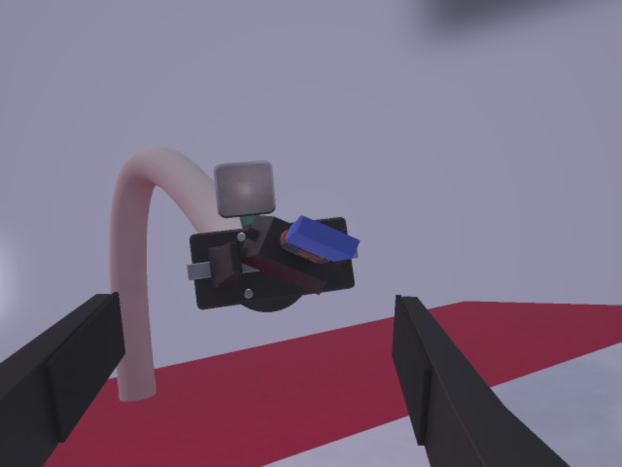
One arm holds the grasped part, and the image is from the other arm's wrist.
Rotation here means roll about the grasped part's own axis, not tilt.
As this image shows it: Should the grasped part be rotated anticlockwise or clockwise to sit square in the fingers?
anticlockwise
